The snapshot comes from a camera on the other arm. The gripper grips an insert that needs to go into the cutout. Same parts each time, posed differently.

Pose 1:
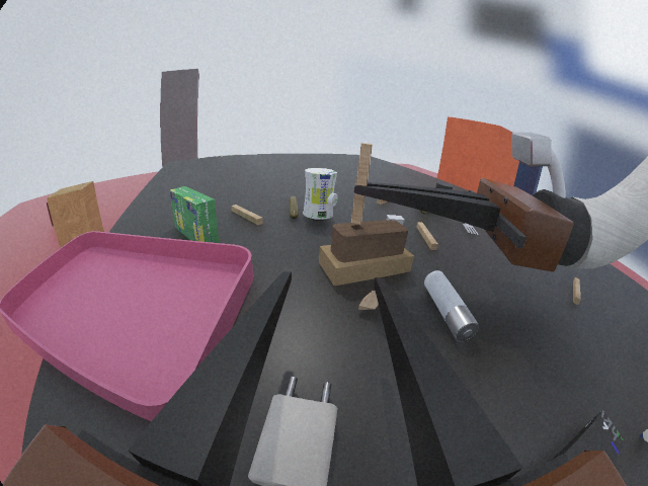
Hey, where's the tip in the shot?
[356, 221]
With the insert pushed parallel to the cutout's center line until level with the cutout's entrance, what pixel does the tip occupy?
[355, 226]

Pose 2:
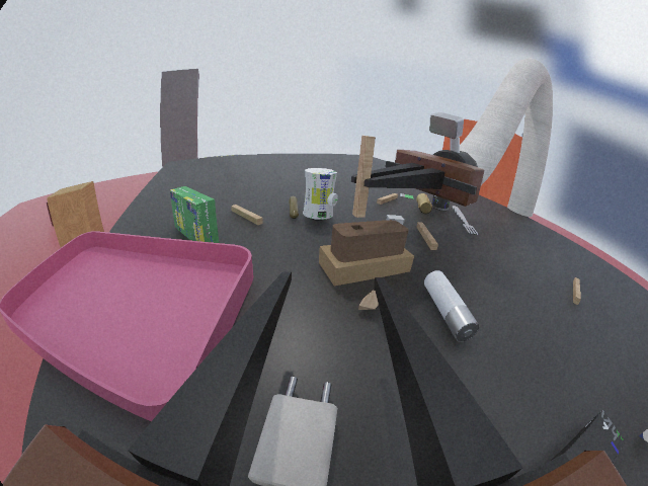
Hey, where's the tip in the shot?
[358, 215]
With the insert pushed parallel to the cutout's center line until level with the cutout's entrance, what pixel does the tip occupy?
[357, 227]

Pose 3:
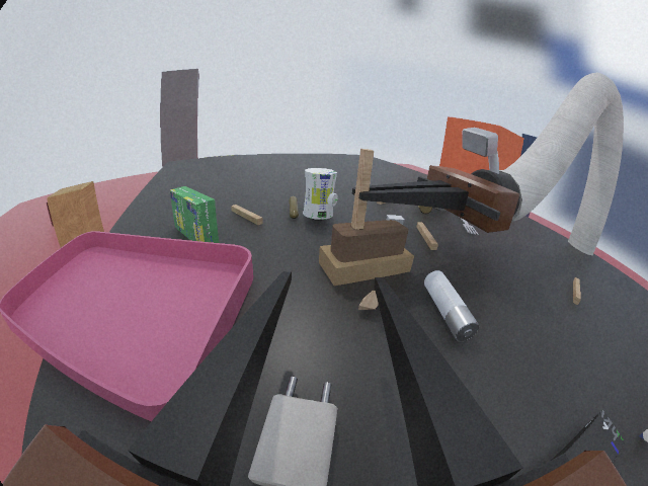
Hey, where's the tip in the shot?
[357, 227]
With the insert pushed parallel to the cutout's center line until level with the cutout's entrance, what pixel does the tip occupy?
[357, 227]

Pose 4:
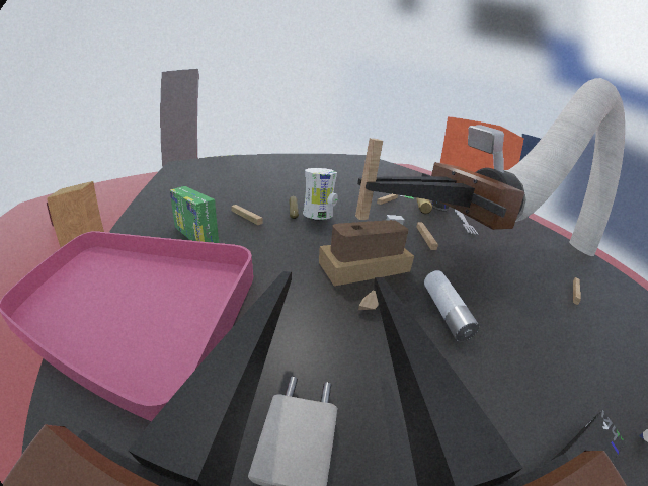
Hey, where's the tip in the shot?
[361, 217]
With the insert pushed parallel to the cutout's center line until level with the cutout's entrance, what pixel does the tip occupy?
[360, 227]
